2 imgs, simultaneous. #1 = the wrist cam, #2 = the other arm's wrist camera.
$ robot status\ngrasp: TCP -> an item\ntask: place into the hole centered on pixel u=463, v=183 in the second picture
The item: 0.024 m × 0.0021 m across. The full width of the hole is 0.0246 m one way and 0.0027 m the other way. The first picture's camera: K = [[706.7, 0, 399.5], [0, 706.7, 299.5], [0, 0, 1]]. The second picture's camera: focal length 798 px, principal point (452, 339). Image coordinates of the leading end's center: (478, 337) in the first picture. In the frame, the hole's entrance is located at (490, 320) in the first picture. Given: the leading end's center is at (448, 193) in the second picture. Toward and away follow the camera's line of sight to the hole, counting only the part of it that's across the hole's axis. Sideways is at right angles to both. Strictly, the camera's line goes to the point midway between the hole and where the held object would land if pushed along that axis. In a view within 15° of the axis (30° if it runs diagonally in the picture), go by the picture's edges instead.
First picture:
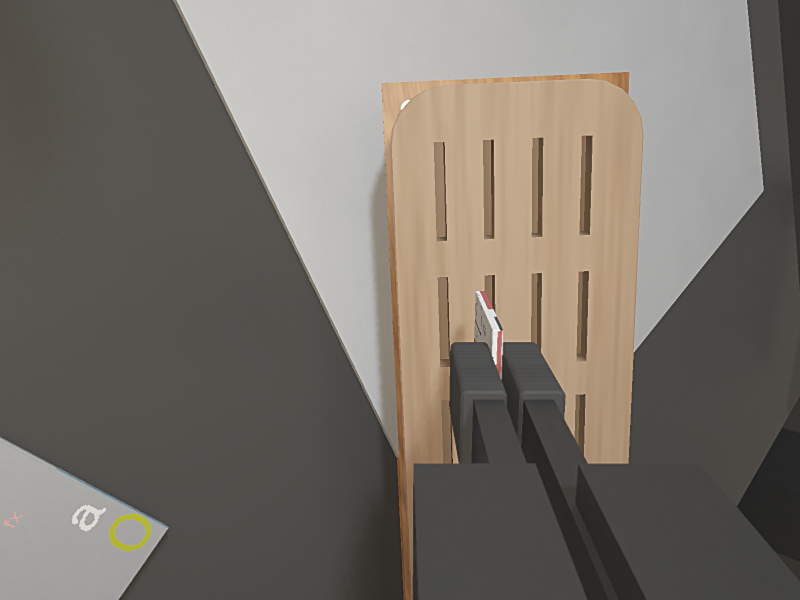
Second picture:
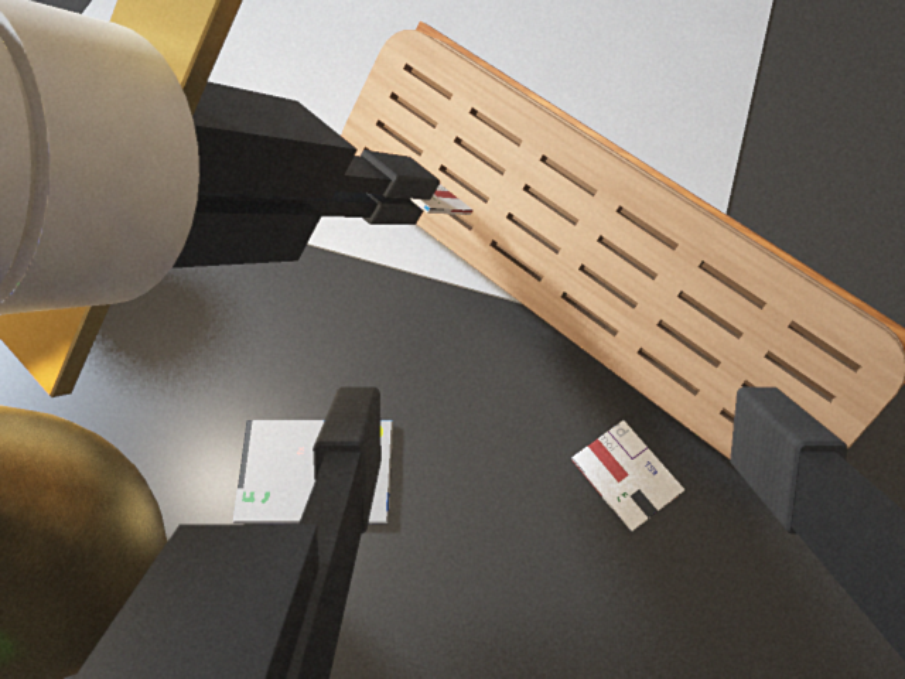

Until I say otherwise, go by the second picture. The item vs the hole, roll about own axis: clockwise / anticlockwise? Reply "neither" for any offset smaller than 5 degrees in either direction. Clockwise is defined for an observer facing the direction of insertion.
neither
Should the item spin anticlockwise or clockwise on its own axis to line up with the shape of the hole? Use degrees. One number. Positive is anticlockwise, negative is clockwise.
2
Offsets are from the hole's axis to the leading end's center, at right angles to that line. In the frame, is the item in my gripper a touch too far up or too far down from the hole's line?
down
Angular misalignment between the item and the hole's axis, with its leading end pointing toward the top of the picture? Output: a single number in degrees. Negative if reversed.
0
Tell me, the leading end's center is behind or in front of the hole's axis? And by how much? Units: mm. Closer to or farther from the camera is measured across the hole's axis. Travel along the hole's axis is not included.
Behind, 1 mm
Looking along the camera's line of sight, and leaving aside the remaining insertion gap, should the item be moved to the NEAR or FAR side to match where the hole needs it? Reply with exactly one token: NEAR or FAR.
NEAR
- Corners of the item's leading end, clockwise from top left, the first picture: (475, 290), (484, 290), (481, 382), (472, 382)
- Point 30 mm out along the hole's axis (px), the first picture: (507, 360)
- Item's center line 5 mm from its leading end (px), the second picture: (442, 193)
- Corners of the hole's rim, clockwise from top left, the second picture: (441, 163), (489, 198), (486, 204), (438, 169)
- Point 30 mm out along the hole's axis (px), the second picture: (423, 179)
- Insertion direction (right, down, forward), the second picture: [0.47, -0.12, 0.87]
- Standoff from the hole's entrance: 10 mm
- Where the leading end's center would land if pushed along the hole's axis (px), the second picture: (460, 194)
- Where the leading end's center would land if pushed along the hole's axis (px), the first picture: (474, 326)
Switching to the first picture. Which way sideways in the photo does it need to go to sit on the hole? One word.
right
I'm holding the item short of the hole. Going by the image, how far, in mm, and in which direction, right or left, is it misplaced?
4 mm, left
